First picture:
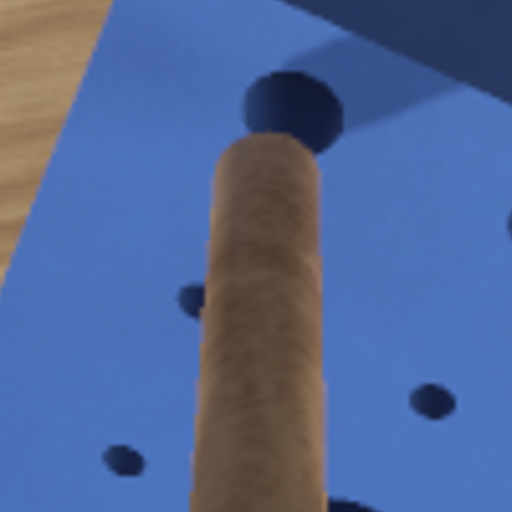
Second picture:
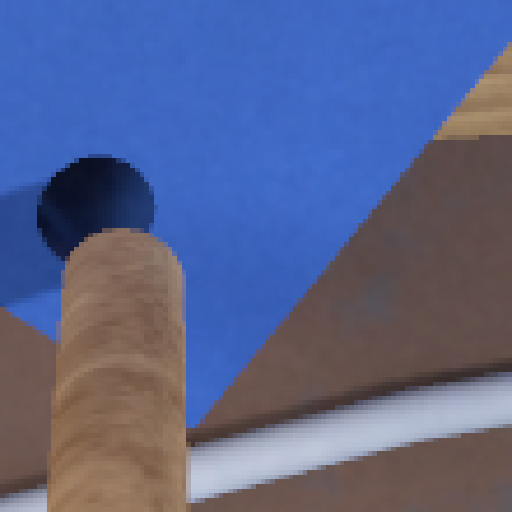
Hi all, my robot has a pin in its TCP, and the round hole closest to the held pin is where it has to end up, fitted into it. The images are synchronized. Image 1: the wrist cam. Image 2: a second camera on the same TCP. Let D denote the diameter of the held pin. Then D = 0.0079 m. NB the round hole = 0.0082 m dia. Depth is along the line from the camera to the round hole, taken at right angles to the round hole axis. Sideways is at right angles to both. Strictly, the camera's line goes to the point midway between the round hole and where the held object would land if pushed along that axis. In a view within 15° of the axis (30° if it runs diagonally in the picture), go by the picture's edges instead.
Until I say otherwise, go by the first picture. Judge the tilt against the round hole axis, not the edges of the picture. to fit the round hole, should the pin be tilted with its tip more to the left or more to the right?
right
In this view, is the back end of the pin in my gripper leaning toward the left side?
No
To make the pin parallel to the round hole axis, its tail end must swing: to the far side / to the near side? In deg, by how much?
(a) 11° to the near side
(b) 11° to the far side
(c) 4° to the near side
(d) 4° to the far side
b
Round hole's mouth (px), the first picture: [292, 114]
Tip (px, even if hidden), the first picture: [266, 175]
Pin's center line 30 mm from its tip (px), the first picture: [260, 402]
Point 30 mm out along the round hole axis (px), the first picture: [204, 363]
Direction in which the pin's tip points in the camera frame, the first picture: [-0.07, -0.57, 0.82]
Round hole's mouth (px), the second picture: [96, 212]
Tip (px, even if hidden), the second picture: [123, 279]
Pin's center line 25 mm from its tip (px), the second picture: [117, 490]
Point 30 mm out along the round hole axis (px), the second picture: [203, 405]
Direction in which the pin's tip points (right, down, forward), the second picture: [-0.07, -0.57, 0.82]
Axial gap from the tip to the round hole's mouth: 9.5 mm
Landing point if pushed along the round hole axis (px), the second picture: [93, 224]
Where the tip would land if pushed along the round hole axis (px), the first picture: [292, 105]
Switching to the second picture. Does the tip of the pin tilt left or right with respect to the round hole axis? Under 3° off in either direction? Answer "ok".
Right
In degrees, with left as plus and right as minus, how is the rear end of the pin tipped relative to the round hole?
+14°
